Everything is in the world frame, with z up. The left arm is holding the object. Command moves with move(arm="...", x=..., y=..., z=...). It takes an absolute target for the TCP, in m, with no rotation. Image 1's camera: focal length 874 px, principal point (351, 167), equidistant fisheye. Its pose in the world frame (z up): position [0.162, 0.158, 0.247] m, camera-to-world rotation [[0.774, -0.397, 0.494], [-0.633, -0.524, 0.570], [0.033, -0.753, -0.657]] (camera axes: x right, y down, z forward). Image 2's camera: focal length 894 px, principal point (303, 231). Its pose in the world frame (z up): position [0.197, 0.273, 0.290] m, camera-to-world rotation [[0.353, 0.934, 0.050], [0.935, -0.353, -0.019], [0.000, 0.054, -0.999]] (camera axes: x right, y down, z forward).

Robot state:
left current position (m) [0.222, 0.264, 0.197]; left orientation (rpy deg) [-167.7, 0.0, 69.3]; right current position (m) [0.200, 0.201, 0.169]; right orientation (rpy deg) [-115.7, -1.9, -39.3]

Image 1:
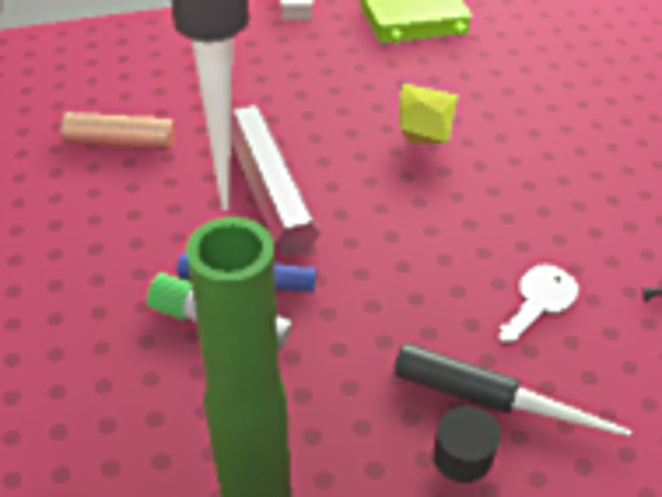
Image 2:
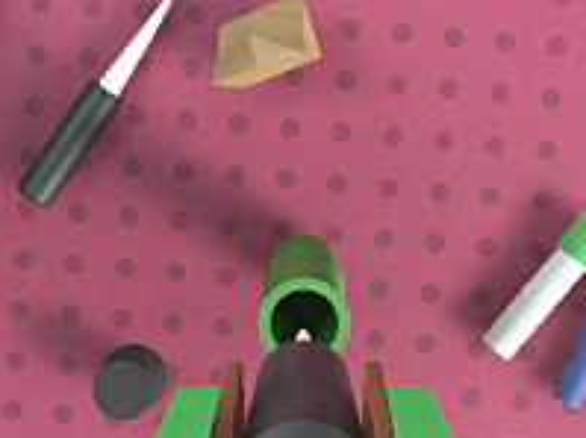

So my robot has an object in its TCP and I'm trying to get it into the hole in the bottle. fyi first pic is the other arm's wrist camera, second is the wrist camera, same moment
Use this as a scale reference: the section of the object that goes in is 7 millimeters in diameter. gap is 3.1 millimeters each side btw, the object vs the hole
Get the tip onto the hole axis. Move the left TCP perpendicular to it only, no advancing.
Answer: move(arm="left", x=0.222, y=0.264, z=0.197)
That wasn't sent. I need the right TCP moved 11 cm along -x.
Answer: move(arm="right", x=0.090, y=0.201, z=0.169)
